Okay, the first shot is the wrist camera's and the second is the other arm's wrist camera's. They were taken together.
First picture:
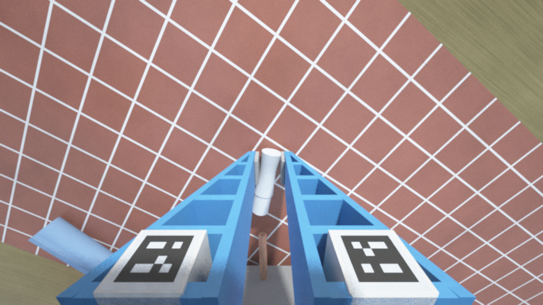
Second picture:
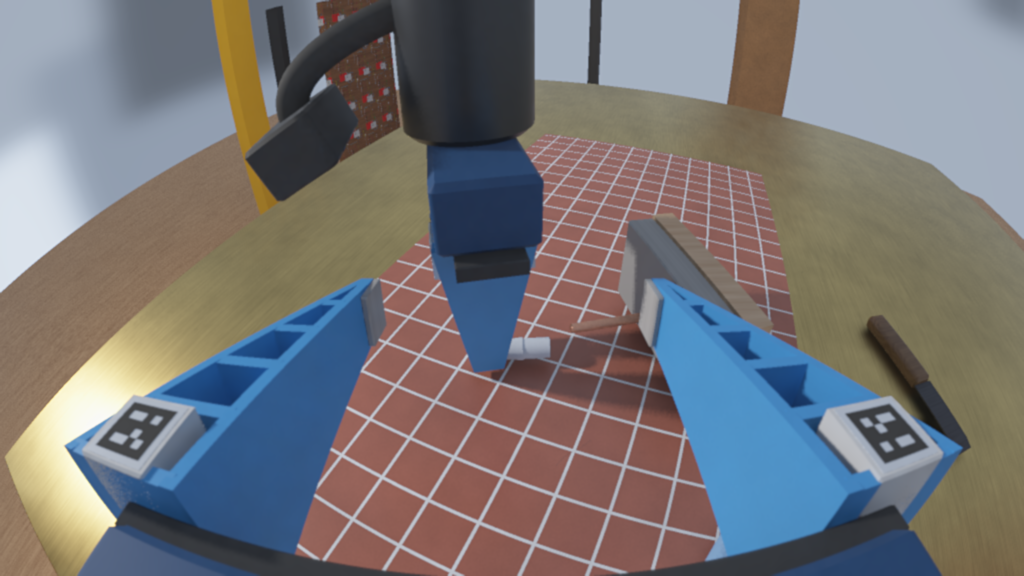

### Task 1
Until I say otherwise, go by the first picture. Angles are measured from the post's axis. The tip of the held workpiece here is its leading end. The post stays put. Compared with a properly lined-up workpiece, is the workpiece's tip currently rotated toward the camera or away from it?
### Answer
The tip is rotated 2.4° toward the camera.
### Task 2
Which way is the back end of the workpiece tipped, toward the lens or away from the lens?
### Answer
Away from the lens
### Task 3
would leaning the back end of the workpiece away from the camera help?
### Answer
no
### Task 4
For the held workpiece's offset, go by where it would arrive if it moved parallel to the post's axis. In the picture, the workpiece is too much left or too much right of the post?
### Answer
Too much left
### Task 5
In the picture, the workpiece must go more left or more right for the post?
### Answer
More right
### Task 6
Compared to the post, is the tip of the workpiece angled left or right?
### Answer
Left.
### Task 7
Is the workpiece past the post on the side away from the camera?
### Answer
Yes
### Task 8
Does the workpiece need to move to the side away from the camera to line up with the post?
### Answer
No
